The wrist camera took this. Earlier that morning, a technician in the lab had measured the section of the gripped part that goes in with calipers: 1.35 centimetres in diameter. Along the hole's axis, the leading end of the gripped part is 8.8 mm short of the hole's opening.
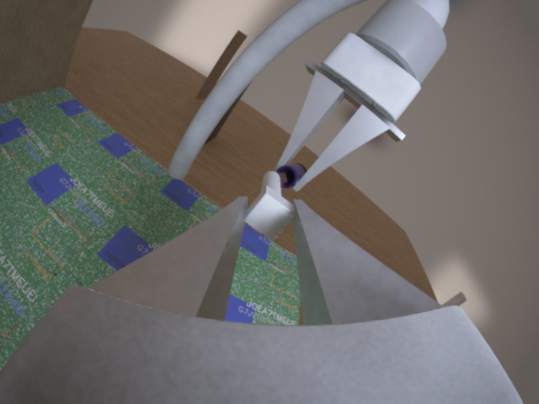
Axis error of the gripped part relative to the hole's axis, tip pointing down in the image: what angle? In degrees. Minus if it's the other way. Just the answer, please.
-15

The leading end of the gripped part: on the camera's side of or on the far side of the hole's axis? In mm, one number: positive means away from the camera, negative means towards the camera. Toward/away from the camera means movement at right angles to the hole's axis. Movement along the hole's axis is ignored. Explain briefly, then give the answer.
Tip at [271, 178], hole at [285, 177]
Gap along the axis ≈ 8.8 mm
Pushed straight in, it lands at [275, 177]
Its miss has a component of 10.5 px away from the camera
Scale that way ≈ 1.13 px/mm
Offset = 10.5 / 1.13 = 9.3 mm
So: 9.3

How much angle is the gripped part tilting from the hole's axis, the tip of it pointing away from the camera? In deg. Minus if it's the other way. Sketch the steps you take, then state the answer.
Tip at [271, 178]
50 mm back along its center line: [270, 201]
If it were straight, that would be at [244, 187]
The difference has a component of 17.8 px towards the camera
At about 1.49 px/mm, that's 17.8 / 1.49 = 11.9 mm
Its rear end leans asin(11.9 / 50) = 14° that way, so its tip points away from the camera
So: 14
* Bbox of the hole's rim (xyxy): [277, 168, 294, 185]
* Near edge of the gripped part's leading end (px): [278, 176]
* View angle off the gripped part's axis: 16°
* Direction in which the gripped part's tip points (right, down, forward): [0.02, -0.33, 0.94]
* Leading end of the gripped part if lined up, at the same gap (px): [282, 178]
